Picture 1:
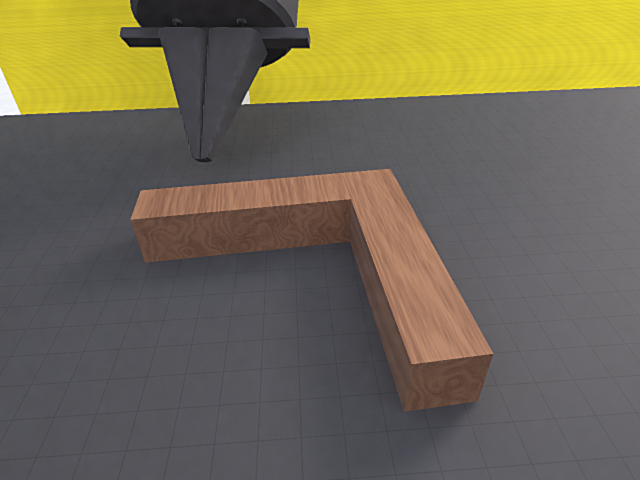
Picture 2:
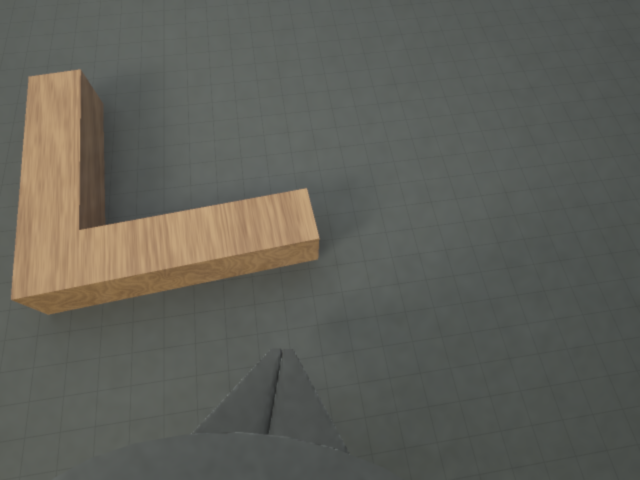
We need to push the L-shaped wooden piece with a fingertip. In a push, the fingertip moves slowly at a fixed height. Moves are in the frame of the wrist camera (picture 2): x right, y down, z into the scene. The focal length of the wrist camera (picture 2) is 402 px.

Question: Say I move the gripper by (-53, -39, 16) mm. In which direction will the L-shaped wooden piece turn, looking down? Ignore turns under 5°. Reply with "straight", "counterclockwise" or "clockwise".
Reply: straight

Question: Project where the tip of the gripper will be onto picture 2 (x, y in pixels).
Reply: (148, 242)

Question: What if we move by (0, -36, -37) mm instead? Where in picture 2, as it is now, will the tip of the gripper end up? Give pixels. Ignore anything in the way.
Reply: (268, 257)
